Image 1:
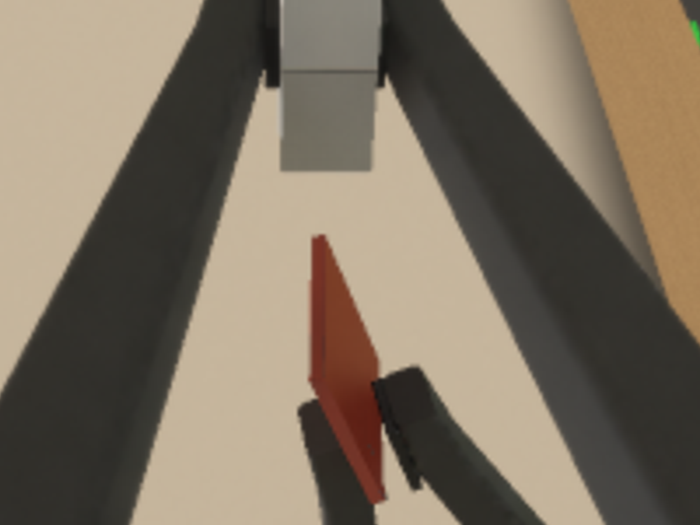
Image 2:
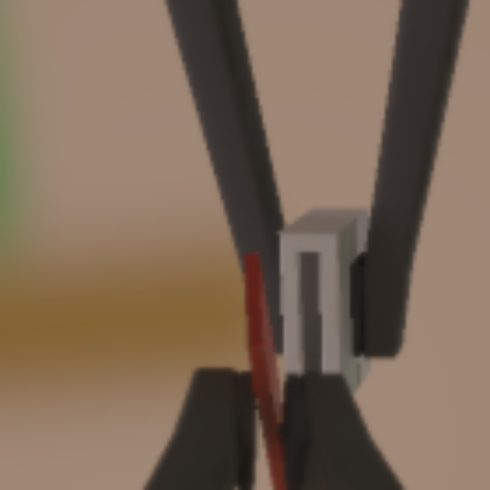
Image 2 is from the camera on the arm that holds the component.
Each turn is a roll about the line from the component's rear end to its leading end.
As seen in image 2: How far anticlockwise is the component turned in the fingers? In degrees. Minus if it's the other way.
13
